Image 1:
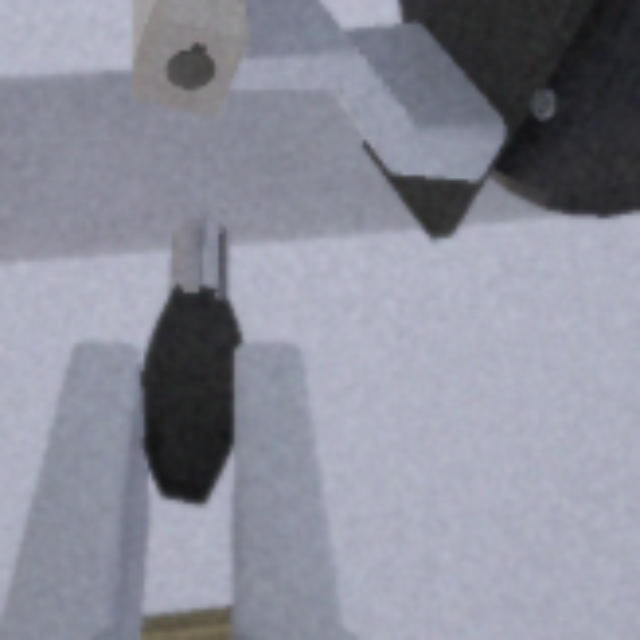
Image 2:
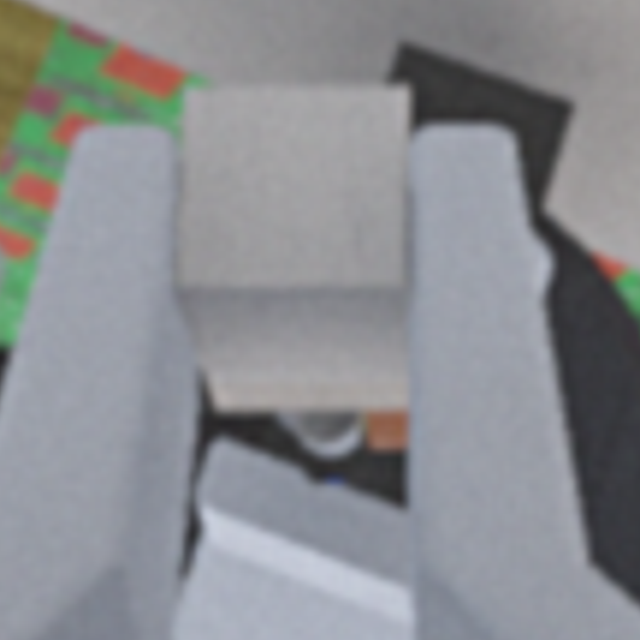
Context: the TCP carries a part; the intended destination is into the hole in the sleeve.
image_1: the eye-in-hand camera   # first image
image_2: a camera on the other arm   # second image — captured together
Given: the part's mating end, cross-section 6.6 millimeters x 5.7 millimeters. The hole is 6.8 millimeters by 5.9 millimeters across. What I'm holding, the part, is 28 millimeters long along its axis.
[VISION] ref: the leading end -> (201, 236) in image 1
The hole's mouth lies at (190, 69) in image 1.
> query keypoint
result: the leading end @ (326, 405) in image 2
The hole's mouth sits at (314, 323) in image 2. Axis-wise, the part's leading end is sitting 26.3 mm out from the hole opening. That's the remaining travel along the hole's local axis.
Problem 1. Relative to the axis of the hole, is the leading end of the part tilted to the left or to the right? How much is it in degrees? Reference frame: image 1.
right, 5 degrees

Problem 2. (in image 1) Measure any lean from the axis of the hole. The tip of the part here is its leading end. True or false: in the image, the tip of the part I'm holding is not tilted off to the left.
True
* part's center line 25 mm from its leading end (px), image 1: (187, 460)
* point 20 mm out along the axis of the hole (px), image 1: (198, 191)
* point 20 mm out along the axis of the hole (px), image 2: (323, 388)
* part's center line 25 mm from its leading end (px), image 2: (341, 436)
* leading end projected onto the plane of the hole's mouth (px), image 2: (314, 322)
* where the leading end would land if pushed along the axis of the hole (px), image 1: (190, 69)

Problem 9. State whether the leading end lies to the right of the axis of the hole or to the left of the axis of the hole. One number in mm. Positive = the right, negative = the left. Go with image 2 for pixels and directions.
0.0
